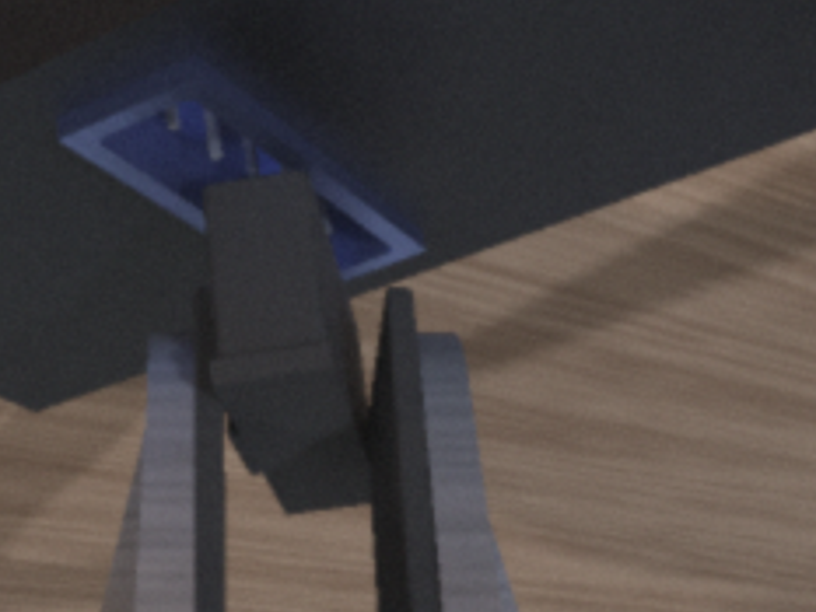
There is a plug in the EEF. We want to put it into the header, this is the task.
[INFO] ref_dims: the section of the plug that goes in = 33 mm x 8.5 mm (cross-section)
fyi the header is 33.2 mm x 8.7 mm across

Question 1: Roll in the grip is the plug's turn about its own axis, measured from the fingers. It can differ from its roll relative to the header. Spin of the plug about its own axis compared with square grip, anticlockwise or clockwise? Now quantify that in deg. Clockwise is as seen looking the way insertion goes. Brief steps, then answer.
Across its leading end, its midline runs from [238, 269] to [335, 254]
Square in the fingers, that would run from [237, 265] to [335, 258]
So it's rolled about 12° anticlockwise
So: Anticlockwise, 12°
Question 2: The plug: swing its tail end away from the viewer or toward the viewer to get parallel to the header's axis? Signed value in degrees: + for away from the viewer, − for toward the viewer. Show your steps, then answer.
If it were straight, the plug would be seen about 64° from end-on
It's seen about 65° from end-on
Its tail end leans 65 - 64 = 1° away from the viewer, so its leading end points toward the viewer
So: -1
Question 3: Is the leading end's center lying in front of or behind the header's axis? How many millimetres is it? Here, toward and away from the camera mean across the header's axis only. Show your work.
Leading end at [286, 262], header at [257, 200]
Gap along the axis ≈ 1.1 mm
Pushed straight in, it lands at [284, 251]
Its miss has a component of 54.5 px away from the viewer
Scale that way ≈ 5.53 px/mm
Offset = 54.5 / 5.53 = 9.9 mm
So: Behind, 9.9 mm
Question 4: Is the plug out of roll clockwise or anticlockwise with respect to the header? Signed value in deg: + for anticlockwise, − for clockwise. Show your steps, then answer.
Across its leading end, its midline runs from [238, 269] to [335, 254]
Matched to the header, that would run from [244, 276] to [329, 247]
So it's rolled about 21° clockwise
So: -21
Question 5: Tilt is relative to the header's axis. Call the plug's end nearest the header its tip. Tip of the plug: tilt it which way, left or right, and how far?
2° to the left
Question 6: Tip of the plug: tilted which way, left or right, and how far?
2° to the right
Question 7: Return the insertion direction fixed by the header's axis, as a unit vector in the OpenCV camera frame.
[-0.11, -0.90, 0.43]
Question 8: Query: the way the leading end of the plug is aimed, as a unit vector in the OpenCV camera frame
[-0.08, -0.91, 0.41]
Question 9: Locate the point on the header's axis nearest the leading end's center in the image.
[258, 211]
